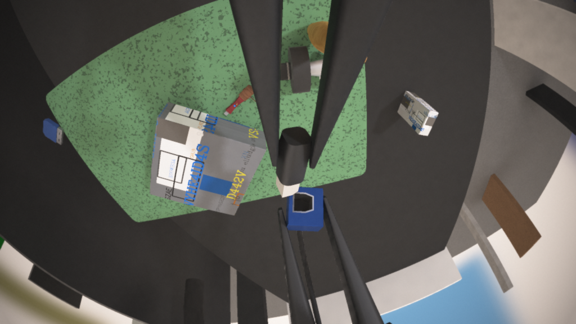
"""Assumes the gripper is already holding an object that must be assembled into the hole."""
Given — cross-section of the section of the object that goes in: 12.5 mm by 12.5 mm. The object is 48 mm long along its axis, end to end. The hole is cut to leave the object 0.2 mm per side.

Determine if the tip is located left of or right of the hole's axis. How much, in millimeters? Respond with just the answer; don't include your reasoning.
14 mm left
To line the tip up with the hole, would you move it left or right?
right
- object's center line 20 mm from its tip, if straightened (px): [290, 177]
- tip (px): [287, 188]
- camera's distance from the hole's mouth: 16.4 cm
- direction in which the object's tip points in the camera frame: [-0.11, 0.70, 0.71]
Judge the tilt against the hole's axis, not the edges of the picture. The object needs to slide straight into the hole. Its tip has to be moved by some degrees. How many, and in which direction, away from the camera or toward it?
16 degrees, away from the camera.
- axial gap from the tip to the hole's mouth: 2 mm
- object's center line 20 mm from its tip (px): [290, 169]
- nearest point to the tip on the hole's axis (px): [303, 201]
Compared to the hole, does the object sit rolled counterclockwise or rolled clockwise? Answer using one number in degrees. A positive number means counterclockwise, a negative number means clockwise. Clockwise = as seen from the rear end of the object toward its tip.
23
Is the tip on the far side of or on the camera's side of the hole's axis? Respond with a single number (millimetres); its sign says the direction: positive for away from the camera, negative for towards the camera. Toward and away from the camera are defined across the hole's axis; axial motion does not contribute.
5
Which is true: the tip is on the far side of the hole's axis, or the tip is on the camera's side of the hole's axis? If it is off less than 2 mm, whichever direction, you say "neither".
far side
